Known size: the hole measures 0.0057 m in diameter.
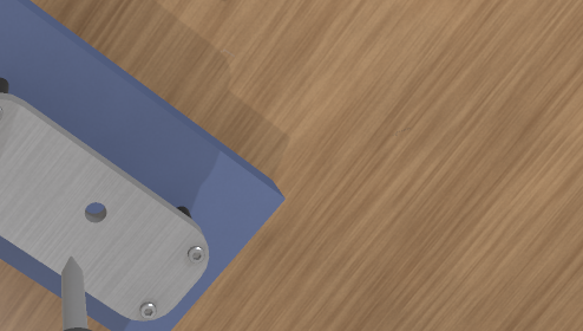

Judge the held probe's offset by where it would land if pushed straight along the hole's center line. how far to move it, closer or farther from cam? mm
farther, 1.2 mm
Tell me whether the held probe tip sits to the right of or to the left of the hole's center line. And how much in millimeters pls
Left, 6.8 mm
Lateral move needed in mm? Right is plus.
6.8 mm
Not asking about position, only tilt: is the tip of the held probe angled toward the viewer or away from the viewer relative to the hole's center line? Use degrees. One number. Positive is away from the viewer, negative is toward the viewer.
0
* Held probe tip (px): [71, 257]
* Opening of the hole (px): [95, 212]
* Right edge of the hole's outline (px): [106, 211]
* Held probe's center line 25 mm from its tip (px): [75, 325]
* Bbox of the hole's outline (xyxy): [84, 202, 106, 222]
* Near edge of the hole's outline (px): [94, 202]
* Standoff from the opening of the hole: 23.0 mm
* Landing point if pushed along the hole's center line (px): [68, 210]
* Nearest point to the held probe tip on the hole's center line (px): [101, 259]
